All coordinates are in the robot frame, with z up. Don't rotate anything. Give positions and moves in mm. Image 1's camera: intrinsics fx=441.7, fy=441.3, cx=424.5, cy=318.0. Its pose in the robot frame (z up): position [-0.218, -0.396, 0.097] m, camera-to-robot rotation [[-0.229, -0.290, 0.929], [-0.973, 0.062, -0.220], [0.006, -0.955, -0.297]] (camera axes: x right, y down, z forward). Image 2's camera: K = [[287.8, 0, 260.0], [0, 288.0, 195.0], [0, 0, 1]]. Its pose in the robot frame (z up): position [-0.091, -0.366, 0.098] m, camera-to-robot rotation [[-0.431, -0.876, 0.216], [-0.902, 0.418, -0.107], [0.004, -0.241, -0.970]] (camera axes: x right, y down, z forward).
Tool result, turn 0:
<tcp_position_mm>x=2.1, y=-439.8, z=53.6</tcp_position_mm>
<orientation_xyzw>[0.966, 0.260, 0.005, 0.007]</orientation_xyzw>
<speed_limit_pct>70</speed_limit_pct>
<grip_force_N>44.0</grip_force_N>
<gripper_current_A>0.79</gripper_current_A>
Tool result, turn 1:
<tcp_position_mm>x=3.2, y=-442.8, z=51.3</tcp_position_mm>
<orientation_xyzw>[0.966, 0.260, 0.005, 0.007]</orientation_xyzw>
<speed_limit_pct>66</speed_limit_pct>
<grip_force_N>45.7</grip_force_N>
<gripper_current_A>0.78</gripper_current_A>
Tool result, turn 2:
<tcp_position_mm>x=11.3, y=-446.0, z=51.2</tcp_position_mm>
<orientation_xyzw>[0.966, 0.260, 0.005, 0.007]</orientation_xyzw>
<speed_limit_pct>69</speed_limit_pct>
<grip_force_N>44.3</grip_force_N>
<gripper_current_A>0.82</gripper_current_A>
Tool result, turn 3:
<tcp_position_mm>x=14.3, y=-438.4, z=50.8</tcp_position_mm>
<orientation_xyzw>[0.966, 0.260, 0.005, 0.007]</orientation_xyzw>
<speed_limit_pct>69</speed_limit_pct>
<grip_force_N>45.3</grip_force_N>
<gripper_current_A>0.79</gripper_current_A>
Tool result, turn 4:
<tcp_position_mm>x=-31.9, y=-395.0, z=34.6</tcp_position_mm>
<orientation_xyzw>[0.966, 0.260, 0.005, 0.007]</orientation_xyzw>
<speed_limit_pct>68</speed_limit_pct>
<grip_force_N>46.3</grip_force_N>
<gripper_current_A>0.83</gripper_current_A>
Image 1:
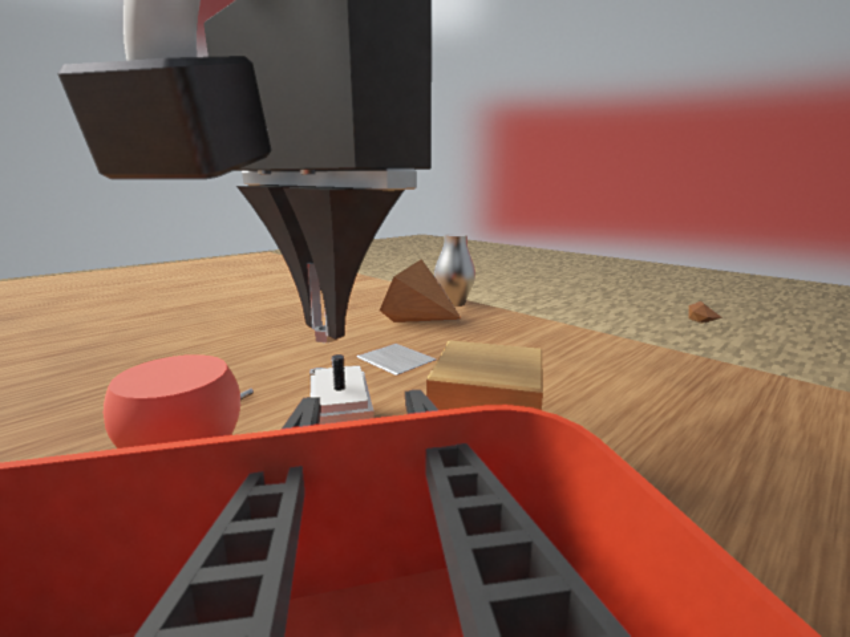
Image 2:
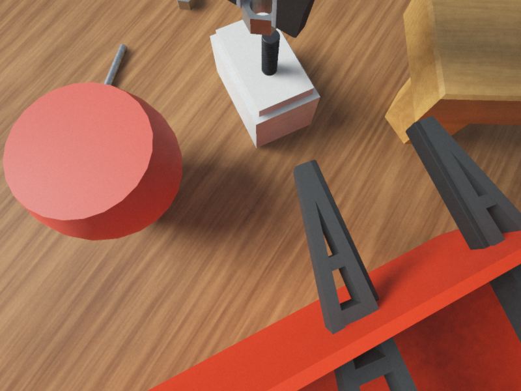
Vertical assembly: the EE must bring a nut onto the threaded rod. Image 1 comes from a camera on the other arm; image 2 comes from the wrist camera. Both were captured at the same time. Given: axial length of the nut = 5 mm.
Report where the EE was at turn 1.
x=3.2, y=-442.8, z=51.3
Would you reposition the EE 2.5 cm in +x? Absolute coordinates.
x=-6.9, y=-395.0, z=34.6
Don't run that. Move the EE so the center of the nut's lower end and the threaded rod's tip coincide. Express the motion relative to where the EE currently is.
x=2.6, y=-4.4, z=-9.4
